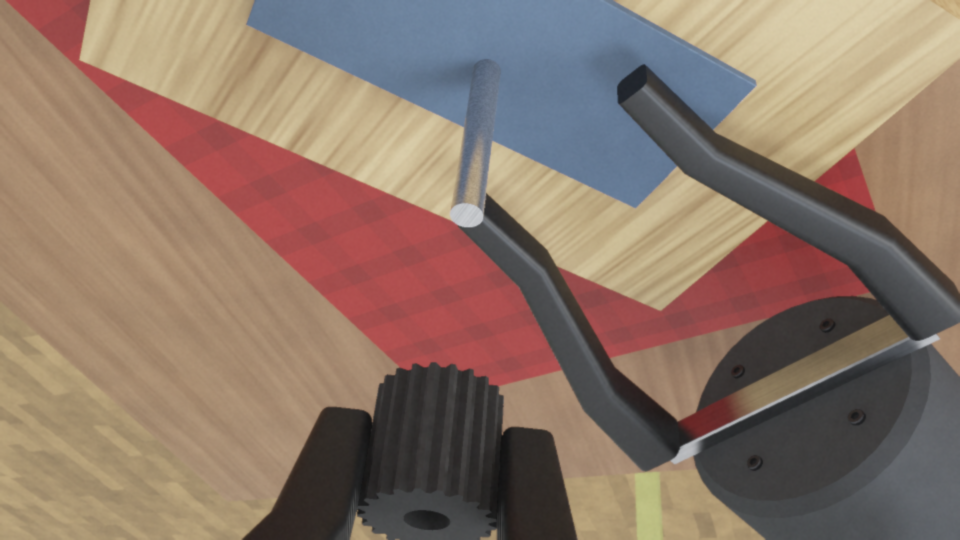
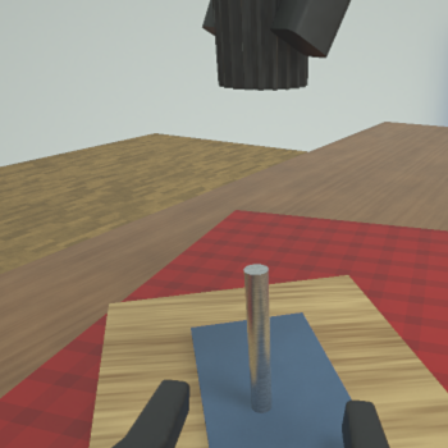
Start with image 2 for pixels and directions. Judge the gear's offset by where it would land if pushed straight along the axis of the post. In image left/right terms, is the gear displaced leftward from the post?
No
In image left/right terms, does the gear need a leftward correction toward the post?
Yes
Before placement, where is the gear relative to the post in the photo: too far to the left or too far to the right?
It's too far to the right.
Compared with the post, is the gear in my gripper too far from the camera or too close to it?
It's too far from the camera.
